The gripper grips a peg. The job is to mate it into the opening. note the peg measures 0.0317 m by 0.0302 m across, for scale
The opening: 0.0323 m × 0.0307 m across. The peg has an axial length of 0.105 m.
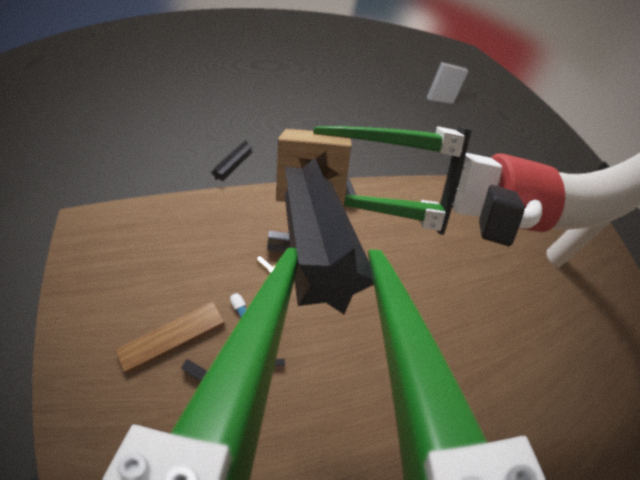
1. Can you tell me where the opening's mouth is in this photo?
(316, 173)

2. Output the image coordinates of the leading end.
(305, 181)

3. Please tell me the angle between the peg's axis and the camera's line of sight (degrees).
22

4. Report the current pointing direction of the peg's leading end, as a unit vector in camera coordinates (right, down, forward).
[-0.14, -0.52, 0.84]

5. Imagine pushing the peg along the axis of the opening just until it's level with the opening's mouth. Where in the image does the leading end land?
(308, 170)

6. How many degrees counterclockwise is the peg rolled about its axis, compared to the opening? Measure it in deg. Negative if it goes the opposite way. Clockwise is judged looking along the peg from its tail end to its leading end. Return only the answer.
1

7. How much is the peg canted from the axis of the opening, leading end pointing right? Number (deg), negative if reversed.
-11

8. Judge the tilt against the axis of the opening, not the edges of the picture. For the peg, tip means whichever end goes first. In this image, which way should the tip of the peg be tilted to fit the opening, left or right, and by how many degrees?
Right, 11 degrees

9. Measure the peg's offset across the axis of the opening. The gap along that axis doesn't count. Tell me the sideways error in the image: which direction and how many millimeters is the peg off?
Left, 5.8 mm

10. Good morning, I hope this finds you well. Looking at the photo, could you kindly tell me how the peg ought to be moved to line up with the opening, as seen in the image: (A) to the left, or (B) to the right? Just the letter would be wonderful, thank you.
B

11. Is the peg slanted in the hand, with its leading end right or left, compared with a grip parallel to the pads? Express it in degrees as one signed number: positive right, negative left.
-11

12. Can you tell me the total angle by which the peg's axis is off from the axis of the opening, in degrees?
11
